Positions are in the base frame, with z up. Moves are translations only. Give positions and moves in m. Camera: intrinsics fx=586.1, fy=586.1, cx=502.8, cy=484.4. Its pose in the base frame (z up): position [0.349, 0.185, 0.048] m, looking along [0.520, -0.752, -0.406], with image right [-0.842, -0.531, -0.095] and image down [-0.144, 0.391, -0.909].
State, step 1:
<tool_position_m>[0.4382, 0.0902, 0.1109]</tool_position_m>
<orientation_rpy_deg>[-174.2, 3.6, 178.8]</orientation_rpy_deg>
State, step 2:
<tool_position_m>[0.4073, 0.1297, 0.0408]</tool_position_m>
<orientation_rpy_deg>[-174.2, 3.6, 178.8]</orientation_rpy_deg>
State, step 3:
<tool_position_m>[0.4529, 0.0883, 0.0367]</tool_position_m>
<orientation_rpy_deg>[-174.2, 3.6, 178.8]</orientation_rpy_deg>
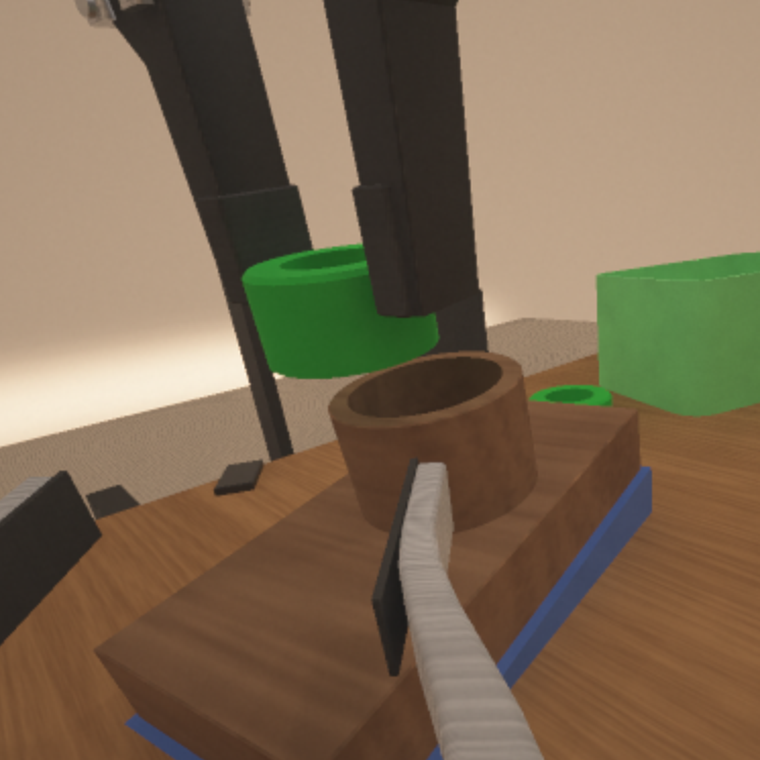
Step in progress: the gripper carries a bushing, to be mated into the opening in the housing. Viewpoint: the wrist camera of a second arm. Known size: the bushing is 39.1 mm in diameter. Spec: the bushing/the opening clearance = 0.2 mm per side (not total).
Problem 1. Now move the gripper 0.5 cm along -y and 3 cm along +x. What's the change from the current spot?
[0.0300, -0.0050, 0.0000]
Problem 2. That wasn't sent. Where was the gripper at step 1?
[0.4382, 0.0902, 0.1109]
